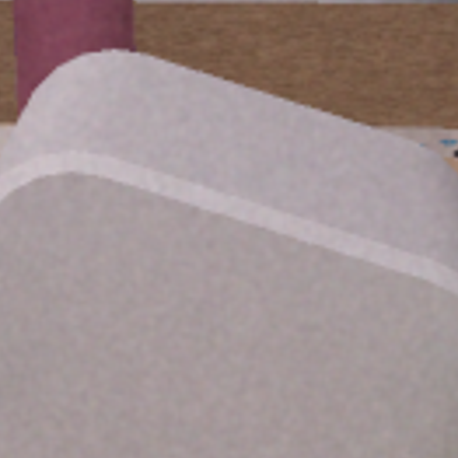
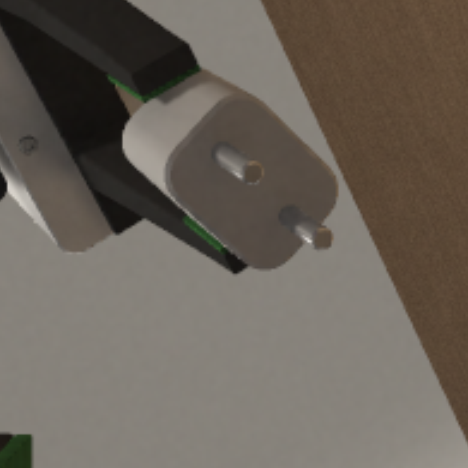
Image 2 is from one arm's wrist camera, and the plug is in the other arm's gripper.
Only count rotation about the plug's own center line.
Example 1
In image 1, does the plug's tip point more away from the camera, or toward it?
away
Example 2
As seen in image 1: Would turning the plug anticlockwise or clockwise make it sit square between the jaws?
anticlockwise
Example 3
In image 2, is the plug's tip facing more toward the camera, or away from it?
toward
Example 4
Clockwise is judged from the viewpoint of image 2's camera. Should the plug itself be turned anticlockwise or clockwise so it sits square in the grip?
clockwise
